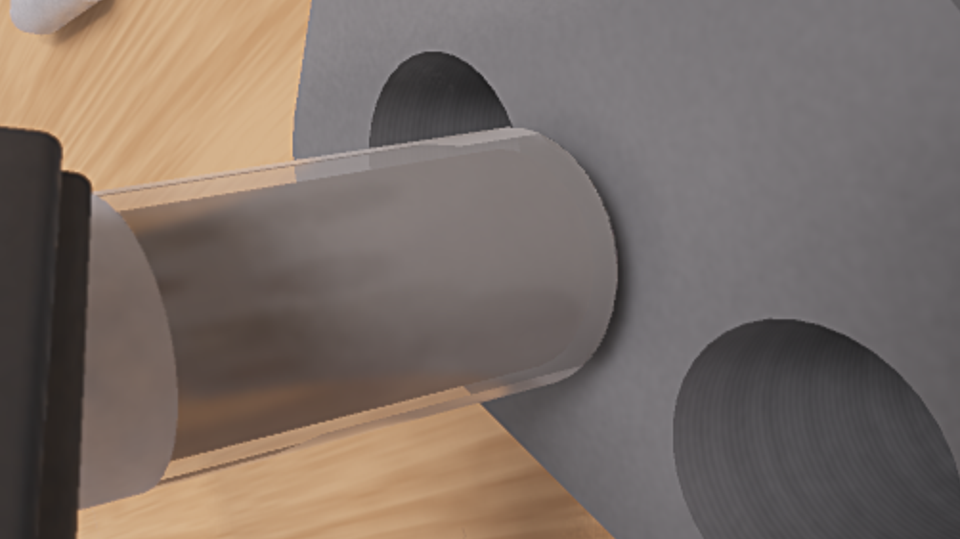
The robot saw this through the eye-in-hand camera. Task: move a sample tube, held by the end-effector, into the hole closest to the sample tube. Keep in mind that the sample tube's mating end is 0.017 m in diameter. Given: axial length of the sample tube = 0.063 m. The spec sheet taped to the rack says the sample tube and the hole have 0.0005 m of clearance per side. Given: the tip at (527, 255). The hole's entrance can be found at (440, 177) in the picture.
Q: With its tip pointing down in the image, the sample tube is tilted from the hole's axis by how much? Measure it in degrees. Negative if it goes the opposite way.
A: 2.1

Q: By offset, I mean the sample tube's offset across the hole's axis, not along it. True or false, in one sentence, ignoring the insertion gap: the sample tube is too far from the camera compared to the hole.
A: False, it is not too far from the camera.

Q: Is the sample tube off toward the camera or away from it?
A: toward

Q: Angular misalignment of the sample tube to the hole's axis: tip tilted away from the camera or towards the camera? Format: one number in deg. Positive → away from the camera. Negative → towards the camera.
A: 3.0
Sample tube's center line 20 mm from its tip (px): (270, 310)
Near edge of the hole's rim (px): (520, 153)
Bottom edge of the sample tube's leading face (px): (548, 369)
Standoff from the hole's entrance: 1.6 mm
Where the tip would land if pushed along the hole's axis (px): (545, 251)
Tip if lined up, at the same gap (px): (422, 181)
